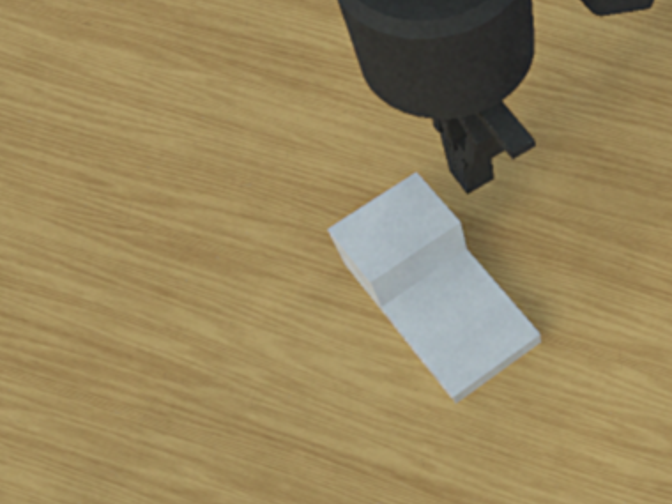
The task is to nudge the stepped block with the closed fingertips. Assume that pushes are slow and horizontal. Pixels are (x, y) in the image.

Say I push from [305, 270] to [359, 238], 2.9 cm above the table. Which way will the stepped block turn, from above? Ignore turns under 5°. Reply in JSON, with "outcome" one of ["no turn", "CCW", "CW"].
{"outcome": "CW"}
